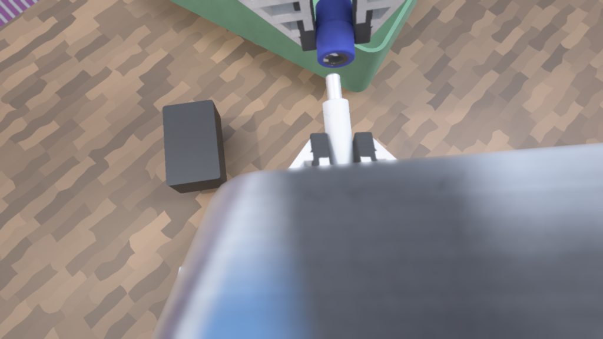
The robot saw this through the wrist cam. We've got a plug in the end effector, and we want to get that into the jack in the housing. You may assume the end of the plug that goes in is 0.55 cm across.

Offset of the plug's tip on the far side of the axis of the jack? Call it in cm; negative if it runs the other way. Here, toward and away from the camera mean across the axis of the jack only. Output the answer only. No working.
-0.30
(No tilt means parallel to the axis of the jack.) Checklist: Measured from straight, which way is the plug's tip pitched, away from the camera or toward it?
The tip is pitched 4° toward the camera.
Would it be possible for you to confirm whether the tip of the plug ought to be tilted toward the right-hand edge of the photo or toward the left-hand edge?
It ought to be tilted toward the right-hand edge.
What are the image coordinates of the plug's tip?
(332, 74)
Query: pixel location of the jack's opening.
(335, 59)
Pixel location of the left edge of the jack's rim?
(328, 60)
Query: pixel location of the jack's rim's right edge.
(343, 58)
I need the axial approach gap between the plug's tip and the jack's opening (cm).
0.78
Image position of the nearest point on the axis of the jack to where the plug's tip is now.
(336, 77)
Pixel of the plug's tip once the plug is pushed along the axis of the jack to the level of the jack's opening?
(331, 56)
